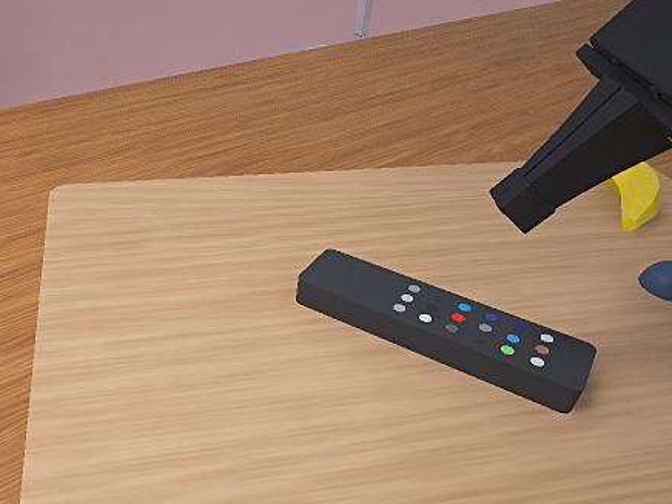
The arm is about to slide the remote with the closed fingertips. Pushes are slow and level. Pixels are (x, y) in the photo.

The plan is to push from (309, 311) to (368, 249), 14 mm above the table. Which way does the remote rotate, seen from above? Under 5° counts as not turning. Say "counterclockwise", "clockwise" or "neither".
clockwise
